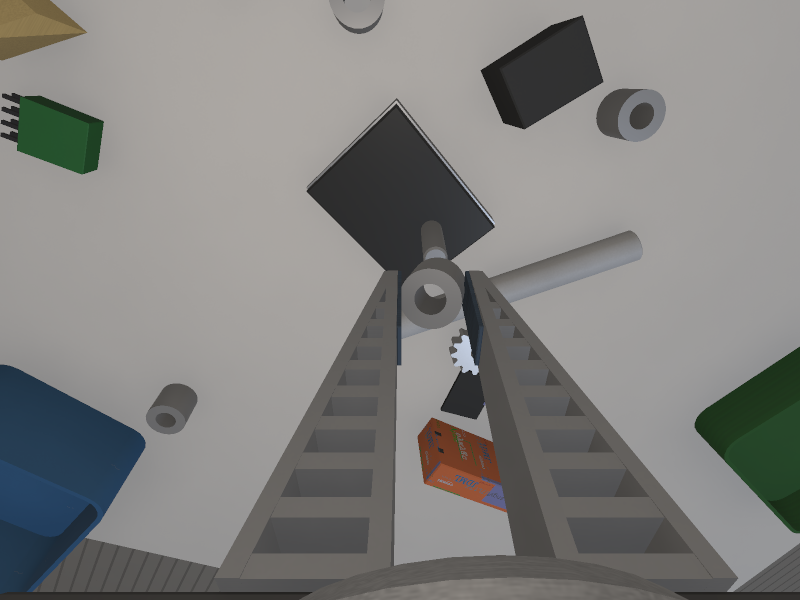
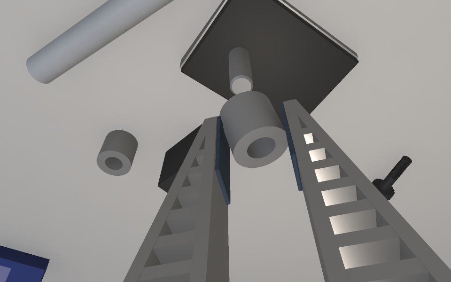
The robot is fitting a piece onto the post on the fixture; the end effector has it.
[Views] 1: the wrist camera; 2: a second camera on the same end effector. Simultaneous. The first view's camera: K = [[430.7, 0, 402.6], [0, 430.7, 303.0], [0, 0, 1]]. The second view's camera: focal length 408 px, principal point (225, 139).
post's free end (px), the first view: (435, 258)
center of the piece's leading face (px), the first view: (437, 284)
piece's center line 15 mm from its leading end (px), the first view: (431, 296)
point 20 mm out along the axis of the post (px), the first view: (439, 282)
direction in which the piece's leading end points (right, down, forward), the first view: [0.20, -0.28, 0.94]
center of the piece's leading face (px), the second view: (245, 111)
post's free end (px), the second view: (241, 86)
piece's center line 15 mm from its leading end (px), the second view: (257, 140)
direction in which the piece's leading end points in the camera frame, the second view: [-0.26, -0.69, 0.67]
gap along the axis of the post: 20.8 mm
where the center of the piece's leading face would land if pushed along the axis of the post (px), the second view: (242, 85)
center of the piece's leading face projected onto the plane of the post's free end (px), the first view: (434, 259)
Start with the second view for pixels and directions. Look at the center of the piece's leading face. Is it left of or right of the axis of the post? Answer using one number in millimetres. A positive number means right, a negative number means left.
0.4
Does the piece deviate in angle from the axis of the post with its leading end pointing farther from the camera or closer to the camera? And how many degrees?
closer, 12 degrees
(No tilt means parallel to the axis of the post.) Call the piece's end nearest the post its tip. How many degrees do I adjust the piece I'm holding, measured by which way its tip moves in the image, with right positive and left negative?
13°
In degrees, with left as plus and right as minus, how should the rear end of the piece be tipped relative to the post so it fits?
+13°
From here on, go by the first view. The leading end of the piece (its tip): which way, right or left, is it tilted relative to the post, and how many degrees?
Right, 9°
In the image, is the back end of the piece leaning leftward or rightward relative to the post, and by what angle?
Leftward, 9°
